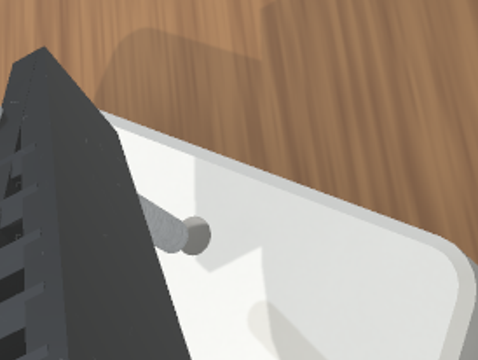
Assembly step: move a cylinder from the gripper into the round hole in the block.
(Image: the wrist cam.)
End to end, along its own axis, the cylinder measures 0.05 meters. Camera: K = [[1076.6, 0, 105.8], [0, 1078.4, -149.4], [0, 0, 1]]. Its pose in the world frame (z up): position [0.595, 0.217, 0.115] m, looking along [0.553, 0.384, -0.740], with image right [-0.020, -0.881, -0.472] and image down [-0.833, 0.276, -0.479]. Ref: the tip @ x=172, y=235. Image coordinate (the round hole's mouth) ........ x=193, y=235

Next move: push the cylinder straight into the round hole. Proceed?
No. Move the cylinder 1.2 mm up in the image and 1.4 mm away from the camera. Then slide it straight in.
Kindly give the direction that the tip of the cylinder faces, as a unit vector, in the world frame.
[-0.01, 0.04, -1.00]
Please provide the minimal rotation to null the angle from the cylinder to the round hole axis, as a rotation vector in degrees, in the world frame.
[-3, -1, 0]
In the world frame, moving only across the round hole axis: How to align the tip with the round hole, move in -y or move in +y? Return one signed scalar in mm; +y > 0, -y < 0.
0.6
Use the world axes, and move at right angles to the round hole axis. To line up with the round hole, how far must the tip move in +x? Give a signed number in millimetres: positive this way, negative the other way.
1.8
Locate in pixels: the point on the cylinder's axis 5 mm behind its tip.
x=157, y=226
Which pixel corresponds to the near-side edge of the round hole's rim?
x=209, y=243
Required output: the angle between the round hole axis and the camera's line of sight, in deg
27 deg
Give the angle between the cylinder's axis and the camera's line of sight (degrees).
26 deg
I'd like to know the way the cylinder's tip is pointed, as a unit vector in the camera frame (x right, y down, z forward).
[0.43, 0.50, 0.75]
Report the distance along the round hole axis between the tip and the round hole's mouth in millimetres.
8.2 mm
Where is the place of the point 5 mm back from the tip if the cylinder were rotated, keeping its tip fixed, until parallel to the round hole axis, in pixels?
x=155, y=227
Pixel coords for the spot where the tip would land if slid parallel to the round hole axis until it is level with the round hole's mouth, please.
x=198, y=248
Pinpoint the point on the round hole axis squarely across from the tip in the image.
x=167, y=222
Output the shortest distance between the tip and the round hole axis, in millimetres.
1.9 mm
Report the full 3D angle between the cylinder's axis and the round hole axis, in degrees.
3 deg
